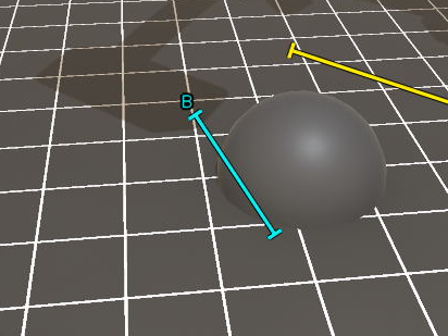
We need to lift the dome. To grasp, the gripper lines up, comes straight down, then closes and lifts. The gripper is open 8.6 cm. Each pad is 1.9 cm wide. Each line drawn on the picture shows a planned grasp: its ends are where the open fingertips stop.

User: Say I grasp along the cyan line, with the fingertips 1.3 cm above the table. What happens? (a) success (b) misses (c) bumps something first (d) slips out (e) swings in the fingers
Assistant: d
